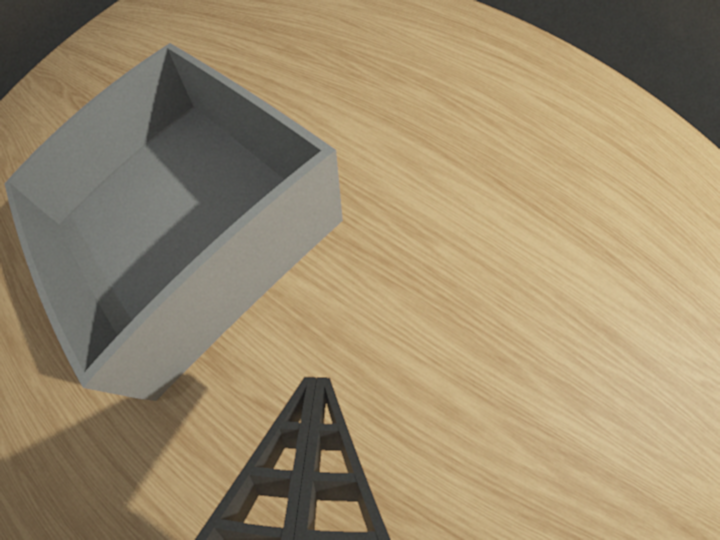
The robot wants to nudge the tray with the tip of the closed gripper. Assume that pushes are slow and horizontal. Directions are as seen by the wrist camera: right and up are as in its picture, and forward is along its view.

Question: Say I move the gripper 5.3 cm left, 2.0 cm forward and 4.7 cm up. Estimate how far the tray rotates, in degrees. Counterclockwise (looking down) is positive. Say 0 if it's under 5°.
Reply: 0
